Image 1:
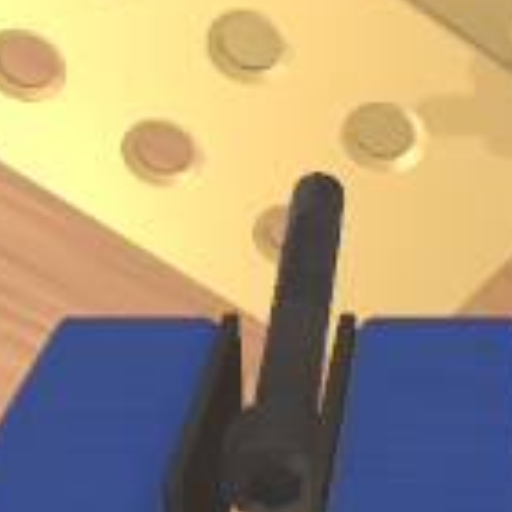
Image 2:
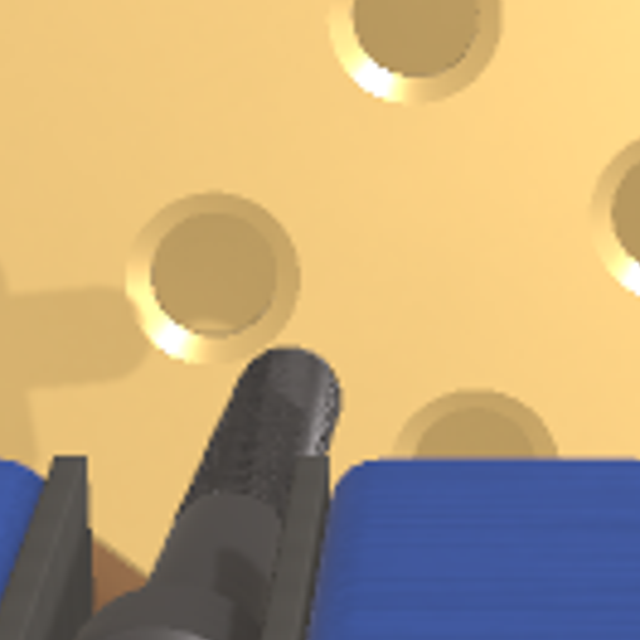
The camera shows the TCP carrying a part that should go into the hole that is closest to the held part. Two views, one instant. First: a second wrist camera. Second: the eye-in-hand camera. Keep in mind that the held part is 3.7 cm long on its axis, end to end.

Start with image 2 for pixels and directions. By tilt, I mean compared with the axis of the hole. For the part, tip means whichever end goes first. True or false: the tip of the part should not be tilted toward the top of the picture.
True
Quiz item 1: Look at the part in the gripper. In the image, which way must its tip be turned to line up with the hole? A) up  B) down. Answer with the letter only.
B
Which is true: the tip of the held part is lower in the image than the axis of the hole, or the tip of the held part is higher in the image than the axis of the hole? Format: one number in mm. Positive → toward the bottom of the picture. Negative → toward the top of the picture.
+2.5
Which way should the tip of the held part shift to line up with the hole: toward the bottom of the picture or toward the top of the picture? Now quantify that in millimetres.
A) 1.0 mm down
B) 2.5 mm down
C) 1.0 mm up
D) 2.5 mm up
D
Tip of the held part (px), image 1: [319, 193]
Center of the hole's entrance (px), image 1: [383, 137]
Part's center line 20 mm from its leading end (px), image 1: [297, 330]
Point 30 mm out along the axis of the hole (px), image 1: [341, 336]
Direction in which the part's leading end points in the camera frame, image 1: [-0.02, -0.42, 0.91]
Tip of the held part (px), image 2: [289, 395]
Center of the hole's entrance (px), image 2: [212, 278]
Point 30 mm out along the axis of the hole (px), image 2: [158, 446]
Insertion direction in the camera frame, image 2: [-0.06, -0.05, 1.00]
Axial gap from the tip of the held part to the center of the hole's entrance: 13.4 mm
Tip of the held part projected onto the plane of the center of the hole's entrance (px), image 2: [301, 325]
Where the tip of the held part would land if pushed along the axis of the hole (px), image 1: [340, 116]
